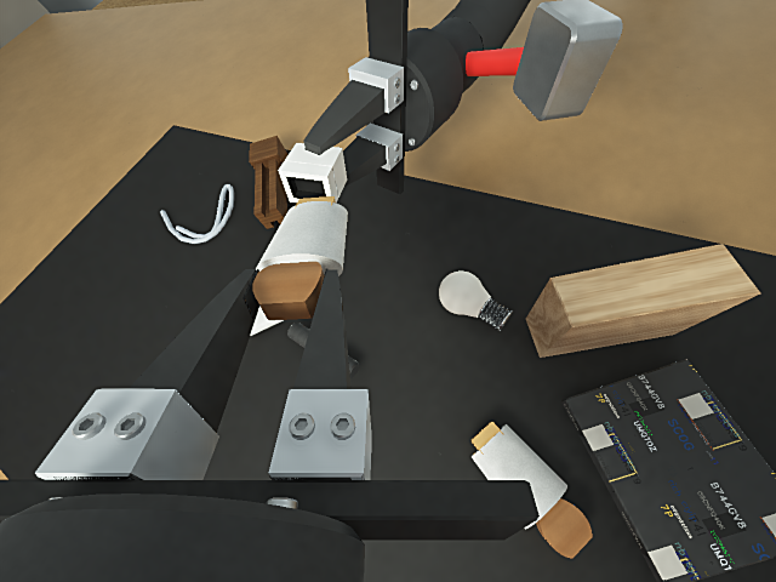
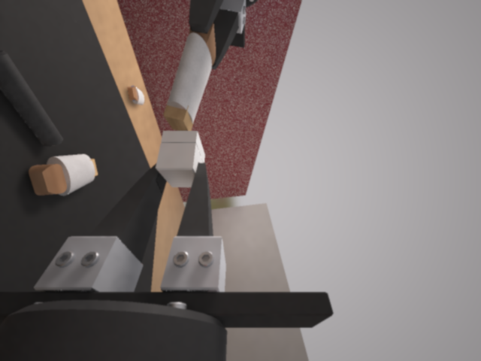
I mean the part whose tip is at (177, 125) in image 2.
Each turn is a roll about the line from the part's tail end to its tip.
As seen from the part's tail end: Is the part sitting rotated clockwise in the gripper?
No
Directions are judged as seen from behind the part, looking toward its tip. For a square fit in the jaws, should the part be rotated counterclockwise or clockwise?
Clockwise
